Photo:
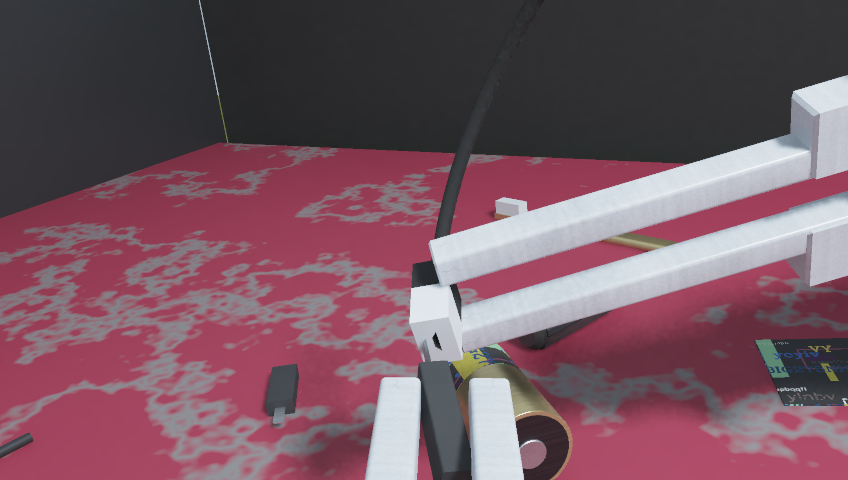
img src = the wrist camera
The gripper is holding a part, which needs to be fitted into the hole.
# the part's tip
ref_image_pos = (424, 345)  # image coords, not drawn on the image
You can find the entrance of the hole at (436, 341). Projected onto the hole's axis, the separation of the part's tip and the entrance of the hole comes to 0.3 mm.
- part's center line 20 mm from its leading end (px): (437, 403)
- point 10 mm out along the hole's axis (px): (435, 371)
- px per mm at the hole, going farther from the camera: 2.8
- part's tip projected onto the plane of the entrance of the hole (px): (424, 344)
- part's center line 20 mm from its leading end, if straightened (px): (422, 406)

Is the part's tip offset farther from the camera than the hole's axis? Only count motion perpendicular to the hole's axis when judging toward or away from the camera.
yes

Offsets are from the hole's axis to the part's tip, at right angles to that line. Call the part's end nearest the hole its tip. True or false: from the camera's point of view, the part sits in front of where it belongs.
False

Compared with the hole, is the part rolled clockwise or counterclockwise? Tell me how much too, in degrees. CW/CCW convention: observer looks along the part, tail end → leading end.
18.0 degrees clockwise

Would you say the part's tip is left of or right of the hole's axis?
left

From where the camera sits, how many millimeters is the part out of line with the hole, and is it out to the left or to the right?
3.1 mm, to the left

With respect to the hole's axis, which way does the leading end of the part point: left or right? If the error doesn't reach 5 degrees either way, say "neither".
left

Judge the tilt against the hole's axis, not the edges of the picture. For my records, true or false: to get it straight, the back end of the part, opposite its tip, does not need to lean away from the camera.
False
